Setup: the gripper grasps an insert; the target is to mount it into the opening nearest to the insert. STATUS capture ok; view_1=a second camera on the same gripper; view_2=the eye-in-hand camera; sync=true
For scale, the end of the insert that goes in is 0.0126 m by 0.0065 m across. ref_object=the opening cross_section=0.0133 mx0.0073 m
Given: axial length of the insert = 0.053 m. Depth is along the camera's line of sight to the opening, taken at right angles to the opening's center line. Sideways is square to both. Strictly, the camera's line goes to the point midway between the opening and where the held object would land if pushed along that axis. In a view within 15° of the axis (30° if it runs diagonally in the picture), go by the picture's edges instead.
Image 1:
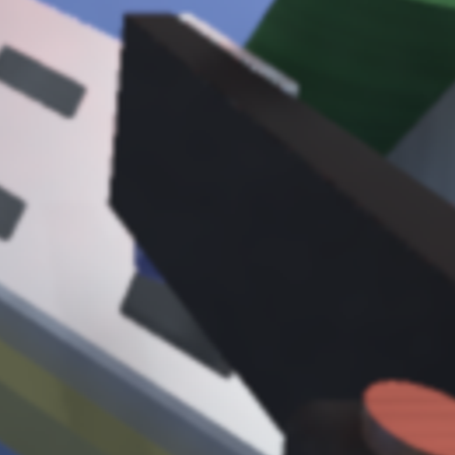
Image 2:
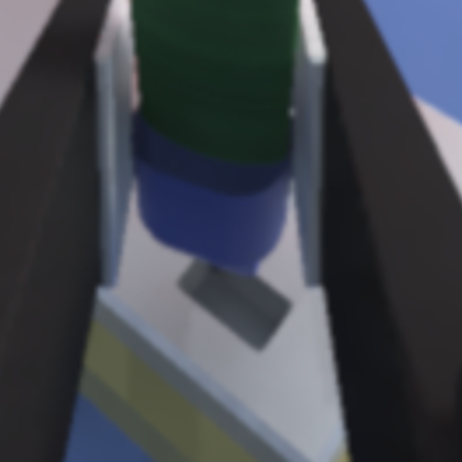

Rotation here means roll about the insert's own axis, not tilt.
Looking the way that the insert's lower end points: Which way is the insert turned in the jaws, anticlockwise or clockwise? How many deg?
20 degrees clockwise
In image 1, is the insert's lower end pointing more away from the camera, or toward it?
Away
